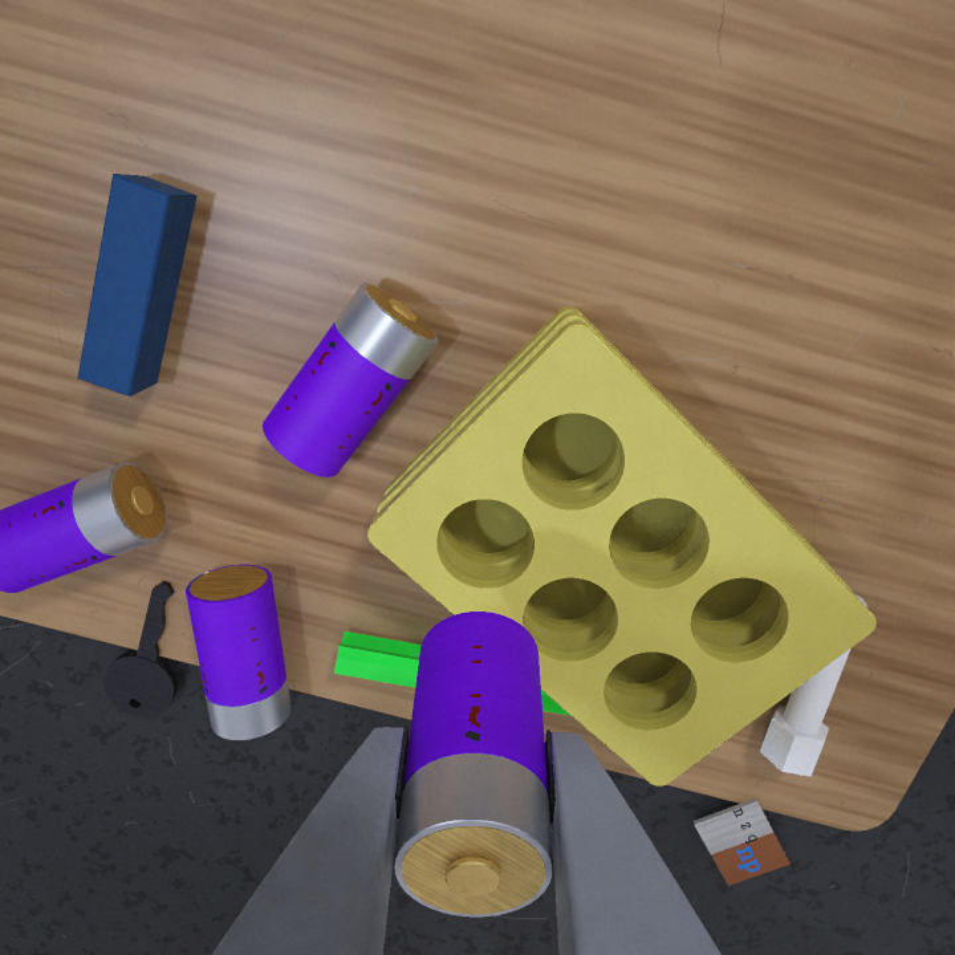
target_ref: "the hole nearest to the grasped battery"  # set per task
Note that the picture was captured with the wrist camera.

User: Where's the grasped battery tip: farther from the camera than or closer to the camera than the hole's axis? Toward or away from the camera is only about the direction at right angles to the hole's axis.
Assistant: Farther

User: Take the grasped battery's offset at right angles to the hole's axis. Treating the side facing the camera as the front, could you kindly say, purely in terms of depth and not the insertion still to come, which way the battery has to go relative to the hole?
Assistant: Toward the front

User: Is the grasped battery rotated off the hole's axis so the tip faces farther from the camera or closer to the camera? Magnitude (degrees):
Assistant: Closer, 10°

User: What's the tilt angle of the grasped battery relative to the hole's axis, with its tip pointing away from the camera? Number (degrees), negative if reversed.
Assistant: -10
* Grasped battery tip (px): (479, 656)
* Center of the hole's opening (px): (485, 544)
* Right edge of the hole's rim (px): (534, 549)
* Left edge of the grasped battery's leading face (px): (419, 652)
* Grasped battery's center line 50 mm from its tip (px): (473, 872)
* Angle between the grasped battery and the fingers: 0°
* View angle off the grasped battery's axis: 43°
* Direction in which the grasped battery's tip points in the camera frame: [0.02, -0.50, 0.86]
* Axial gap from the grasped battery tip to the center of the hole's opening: 44.4 mm
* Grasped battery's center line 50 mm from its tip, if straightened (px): (464, 832)
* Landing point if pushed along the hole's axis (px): (486, 565)
